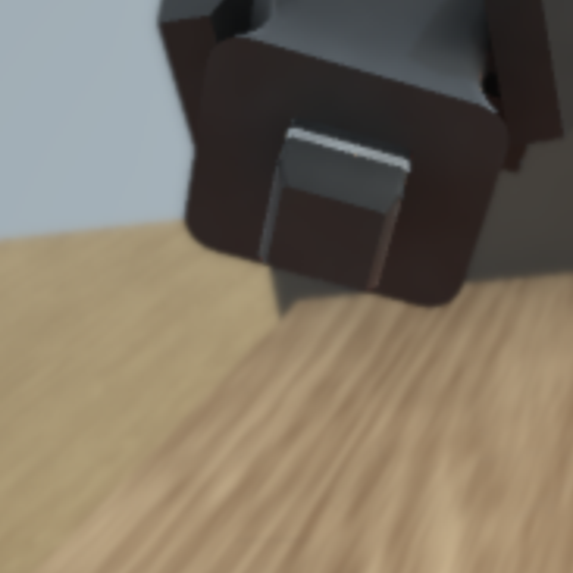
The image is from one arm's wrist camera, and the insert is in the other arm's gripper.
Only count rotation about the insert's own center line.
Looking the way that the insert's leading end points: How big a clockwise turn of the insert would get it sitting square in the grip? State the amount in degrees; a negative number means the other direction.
26

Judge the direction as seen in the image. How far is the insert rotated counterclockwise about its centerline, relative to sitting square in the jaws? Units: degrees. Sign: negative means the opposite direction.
-26
